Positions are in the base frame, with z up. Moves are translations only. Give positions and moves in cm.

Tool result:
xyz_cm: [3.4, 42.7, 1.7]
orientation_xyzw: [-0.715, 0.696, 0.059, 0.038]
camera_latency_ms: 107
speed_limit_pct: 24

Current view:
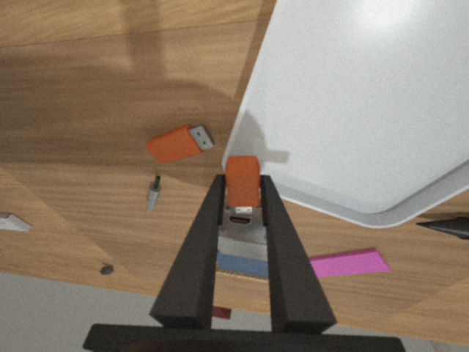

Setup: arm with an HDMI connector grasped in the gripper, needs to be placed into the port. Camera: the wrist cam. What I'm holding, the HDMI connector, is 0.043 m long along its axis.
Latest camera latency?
107 ms
